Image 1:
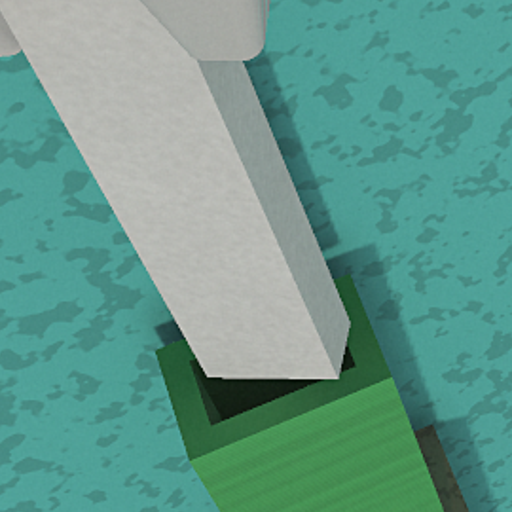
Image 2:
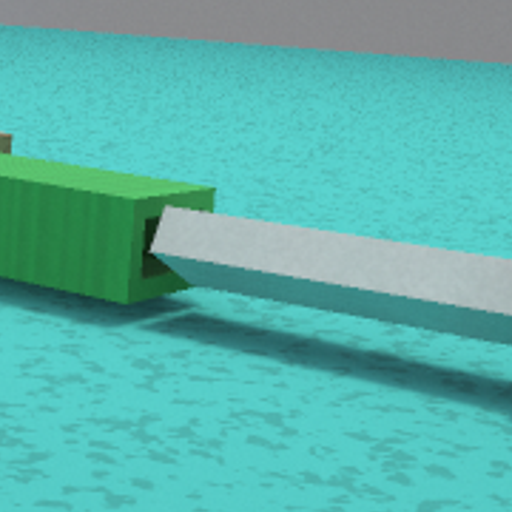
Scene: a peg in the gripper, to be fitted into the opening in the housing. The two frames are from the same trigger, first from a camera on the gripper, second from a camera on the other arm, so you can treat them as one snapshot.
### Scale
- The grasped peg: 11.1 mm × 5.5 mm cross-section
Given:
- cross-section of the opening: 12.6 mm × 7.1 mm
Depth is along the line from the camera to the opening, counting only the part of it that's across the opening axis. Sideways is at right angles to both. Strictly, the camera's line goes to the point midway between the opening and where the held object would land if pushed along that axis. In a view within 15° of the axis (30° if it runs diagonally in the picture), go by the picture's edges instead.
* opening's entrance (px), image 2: x=172, y=243
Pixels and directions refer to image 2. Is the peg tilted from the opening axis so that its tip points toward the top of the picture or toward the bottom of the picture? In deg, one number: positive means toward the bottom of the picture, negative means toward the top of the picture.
1
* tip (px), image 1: x=279, y=349
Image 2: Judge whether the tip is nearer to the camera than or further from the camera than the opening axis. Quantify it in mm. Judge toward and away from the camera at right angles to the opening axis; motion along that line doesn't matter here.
nearer, 1.0 mm
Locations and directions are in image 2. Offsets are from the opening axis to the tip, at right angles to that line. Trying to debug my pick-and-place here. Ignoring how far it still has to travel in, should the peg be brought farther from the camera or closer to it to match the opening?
Farther
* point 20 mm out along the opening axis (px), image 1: x=207, y=229
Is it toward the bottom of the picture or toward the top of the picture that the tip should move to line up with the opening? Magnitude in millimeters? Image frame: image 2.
up, 0.2 mm
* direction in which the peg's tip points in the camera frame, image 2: [-0.82, -0.14, 0.55]
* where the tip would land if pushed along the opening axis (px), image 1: x=284, y=359
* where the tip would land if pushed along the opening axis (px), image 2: x=168, y=244
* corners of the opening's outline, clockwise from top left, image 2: x=145, y=218, x=203, y=209, x=198, y=267, x=140, y=280
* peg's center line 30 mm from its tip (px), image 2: x=424, y=288
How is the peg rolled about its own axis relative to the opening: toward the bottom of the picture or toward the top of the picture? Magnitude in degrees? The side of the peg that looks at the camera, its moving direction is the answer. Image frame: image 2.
up, 28°
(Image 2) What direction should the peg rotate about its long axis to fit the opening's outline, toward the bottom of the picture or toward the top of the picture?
down
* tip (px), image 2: x=179, y=246
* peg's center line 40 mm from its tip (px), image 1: x=132, y=45
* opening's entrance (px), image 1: x=272, y=363
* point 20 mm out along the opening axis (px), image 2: x=327, y=273
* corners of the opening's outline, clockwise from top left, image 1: x=189, y=360, x=331, y=304, x=356, y=366, x=210, y=426
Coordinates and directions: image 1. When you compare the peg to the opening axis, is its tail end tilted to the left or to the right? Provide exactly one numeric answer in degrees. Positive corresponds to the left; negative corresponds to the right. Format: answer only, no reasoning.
0
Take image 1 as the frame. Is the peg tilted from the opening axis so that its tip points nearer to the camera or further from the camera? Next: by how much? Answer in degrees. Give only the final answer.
further, 1°
